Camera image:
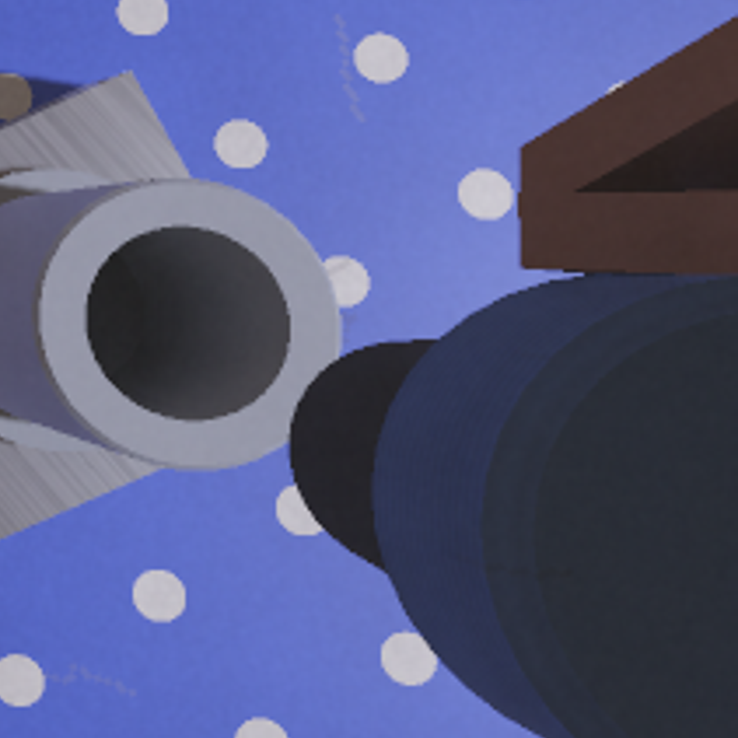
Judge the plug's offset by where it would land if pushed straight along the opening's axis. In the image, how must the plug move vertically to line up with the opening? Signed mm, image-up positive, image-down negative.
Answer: +5.1 mm

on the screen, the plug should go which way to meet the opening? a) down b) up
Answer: b

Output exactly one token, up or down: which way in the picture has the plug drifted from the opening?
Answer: down

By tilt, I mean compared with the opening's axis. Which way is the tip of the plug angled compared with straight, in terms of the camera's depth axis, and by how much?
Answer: Away from the camera, 4°
